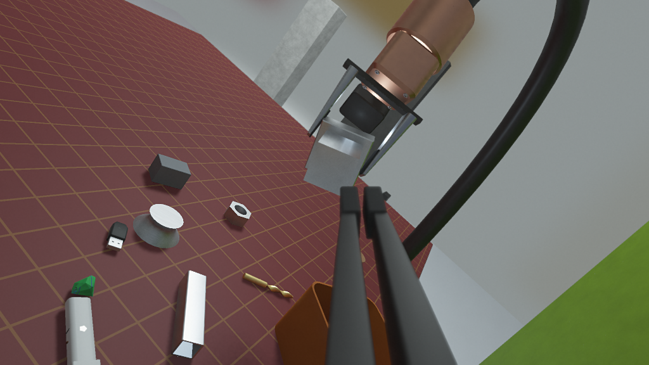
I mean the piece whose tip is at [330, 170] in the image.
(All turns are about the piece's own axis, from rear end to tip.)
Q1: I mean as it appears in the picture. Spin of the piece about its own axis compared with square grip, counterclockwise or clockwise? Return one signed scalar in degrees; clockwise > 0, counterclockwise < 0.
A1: -16
